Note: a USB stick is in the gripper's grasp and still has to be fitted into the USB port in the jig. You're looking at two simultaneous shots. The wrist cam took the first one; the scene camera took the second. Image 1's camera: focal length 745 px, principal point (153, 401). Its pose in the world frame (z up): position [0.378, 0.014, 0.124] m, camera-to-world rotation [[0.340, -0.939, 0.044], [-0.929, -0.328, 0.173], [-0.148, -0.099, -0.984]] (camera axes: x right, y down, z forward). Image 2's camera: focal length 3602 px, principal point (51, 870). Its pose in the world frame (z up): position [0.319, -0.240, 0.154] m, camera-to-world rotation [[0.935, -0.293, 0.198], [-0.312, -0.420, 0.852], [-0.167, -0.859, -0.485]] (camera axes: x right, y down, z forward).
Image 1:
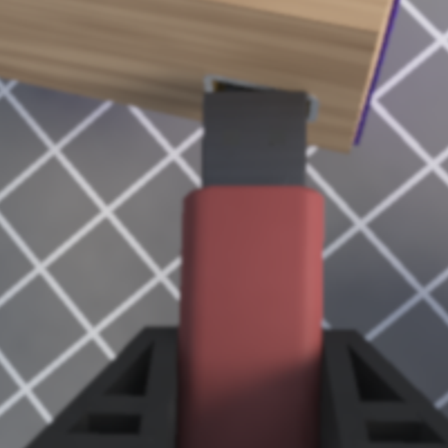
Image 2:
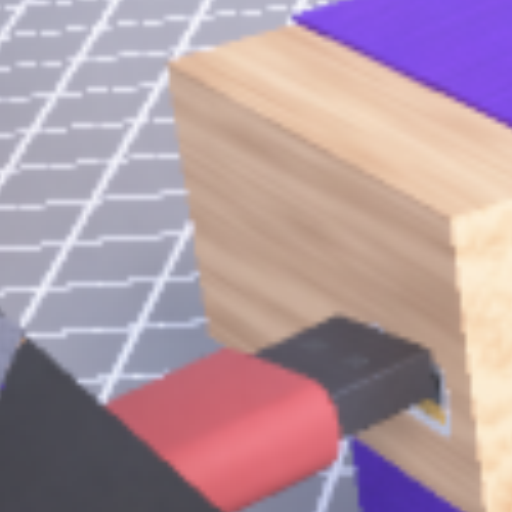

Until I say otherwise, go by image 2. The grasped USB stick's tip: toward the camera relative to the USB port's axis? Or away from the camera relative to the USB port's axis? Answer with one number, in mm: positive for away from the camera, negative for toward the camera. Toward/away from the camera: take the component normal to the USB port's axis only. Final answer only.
-0.9

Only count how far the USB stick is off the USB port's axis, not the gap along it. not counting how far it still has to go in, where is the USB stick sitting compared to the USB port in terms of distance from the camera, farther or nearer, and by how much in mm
nearer, 0.9 mm

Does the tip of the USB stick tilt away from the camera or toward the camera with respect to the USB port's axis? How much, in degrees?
Away, 13°

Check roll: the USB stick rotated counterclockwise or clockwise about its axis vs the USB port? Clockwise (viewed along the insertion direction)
Clockwise

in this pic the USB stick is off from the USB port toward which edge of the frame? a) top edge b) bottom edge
a

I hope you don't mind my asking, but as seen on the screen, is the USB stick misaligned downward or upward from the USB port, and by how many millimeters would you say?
Upward, 2.7 mm

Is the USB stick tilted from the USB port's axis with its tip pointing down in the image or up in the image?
Up

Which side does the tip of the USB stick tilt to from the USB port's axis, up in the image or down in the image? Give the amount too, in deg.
Up, 7°
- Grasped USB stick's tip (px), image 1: (254, 99)
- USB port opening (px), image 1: (260, 98)
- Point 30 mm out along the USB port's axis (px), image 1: (191, 331)
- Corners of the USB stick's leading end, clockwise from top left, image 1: (203, 90), (307, 89), (303, 107), (204, 108)
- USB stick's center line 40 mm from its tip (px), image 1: (246, 436)
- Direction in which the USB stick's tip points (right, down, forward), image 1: [0.03, -1.00, 0.08]
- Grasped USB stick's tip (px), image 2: (387, 353)
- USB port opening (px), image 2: (410, 379)
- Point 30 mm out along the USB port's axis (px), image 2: (89, 481)
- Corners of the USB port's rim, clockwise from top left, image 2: (375, 333), (439, 374), (446, 427), (382, 384)
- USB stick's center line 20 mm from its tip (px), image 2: (206, 440)
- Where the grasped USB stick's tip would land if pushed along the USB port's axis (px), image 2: (404, 348)
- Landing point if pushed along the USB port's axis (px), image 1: (258, 86)

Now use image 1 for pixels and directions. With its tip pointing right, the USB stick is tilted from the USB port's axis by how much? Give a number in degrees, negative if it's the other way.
-15

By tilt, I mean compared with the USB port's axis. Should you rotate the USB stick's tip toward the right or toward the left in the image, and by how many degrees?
Toward the right, 15°

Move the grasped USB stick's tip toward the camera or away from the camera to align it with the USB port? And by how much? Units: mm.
Away, 2.7 mm

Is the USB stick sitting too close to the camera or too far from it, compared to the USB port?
Too close
